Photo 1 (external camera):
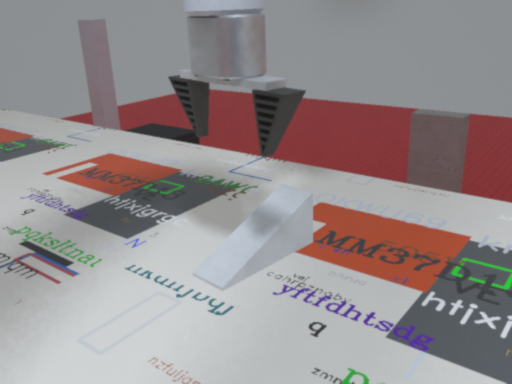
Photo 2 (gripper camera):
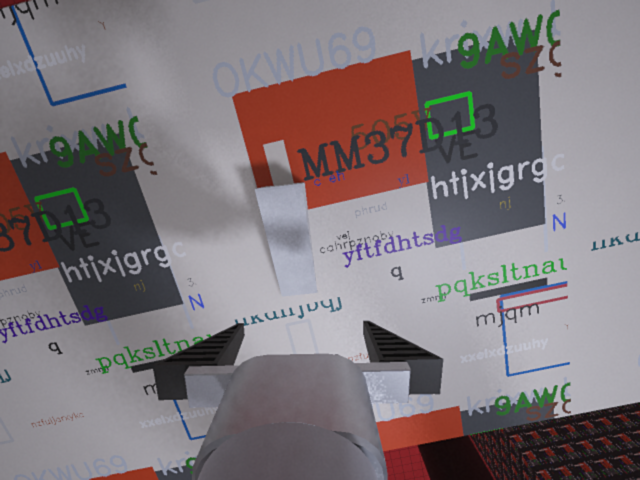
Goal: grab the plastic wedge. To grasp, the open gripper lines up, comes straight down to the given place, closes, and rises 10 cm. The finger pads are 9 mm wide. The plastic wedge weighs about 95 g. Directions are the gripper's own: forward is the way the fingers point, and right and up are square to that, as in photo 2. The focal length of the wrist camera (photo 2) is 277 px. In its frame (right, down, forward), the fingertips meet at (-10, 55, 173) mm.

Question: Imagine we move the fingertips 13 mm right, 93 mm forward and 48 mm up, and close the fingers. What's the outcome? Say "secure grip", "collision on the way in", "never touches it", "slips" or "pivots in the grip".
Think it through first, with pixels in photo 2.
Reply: Open fingertips: (280, 227) and (361, 225)
Their height above the table: 17 mm
Way in: a finger hits the plastic wedge at (272, 226).
Answer: collision on the way in

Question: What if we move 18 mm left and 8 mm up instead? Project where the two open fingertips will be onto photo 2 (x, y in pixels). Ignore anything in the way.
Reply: (214, 317) and (334, 314)

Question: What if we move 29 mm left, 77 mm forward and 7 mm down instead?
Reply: (235, 291) and (317, 289)

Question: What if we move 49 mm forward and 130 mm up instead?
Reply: (247, 120) and (354, 118)

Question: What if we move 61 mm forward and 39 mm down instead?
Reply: (265, 332) and (350, 330)

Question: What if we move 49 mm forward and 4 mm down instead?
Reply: (260, 301) and (352, 299)

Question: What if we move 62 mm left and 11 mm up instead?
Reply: (142, 314) and (262, 312)

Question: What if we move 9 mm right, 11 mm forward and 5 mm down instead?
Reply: (261, 326) and (372, 324)

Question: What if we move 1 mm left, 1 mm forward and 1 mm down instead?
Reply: (242, 330) and (360, 327)
